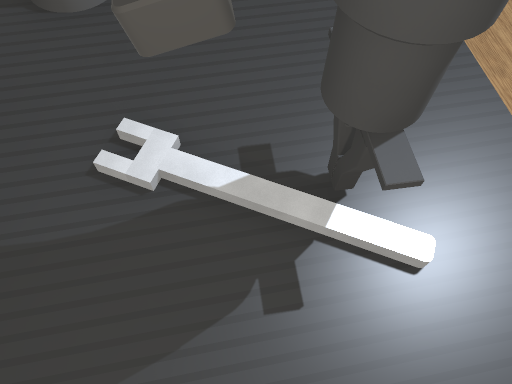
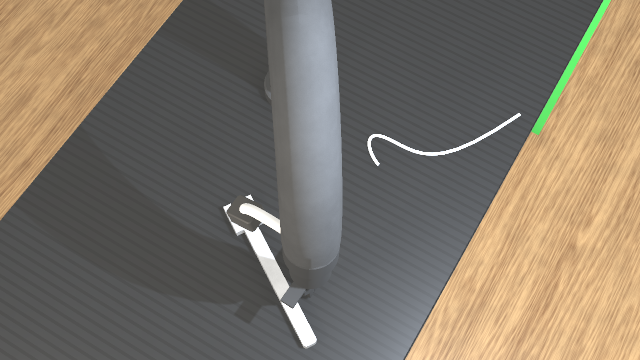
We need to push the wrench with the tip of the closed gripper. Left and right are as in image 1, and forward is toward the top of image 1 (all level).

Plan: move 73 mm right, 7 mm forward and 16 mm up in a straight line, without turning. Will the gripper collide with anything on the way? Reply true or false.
false
